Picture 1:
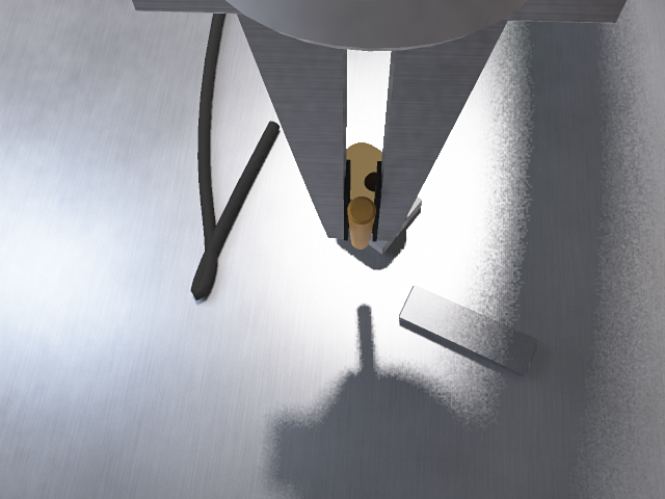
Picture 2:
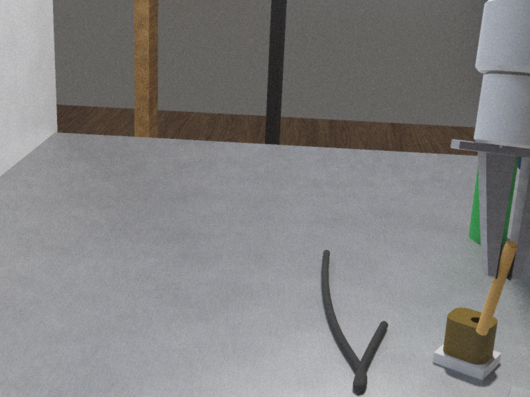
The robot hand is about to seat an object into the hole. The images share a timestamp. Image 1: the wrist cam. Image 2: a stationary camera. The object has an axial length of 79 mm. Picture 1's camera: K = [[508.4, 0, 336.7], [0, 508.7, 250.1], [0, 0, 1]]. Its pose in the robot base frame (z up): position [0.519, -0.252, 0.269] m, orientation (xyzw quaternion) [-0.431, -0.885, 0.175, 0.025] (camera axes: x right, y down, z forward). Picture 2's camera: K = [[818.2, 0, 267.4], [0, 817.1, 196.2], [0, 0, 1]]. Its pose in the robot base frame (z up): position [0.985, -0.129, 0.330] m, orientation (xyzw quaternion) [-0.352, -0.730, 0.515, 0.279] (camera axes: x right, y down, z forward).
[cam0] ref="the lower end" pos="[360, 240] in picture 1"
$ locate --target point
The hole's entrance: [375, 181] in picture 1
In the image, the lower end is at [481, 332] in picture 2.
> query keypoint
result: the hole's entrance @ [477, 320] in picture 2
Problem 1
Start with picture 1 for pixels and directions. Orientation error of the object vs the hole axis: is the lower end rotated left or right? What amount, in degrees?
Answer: left, 2°
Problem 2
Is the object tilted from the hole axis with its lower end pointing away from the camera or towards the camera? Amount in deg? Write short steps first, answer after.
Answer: If it were straight, the object would be seen about 21° from end-on
It's seen about 6° from end-on
Its top leans 21 - 6 = 15° towards the camera, so its lower end points away from the camera
Final answer: away, 15°
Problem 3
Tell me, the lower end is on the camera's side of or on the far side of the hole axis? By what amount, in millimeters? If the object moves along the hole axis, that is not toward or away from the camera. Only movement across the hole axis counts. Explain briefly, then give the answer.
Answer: Picture 1: lower end at [360, 240], hole at [375, 181]
Picture 2: lower end at [481, 332], hole at [477, 320]
Let g be the gap along the axis, d the offset away from picture 1's camera, and s the offset to the right in picture 1
s ≈ -9.7 mm
In picture 1 it looks -24.4 mm out along the axis: 0.45 g + 0.89 d + 0.04 s = -24.4
In picture 2 it looks -8.1 mm out along the axis: 0.9 g + 0.39 d + 0.18 s = -8.1
Solving: g = 5.9 mm, d = -30.0 mm
Final answer: camera's side, 30.0 mm
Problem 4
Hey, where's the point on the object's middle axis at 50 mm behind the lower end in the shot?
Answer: [361, 224]
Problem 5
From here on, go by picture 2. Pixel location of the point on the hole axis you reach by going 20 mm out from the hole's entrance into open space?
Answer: [481, 295]
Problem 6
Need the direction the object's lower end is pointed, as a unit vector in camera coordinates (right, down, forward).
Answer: [-0.12, 0.84, 0.53]
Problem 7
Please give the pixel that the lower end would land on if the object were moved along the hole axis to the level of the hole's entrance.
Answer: [480, 339]
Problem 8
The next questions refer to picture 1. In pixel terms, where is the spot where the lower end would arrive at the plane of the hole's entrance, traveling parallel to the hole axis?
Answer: [361, 244]
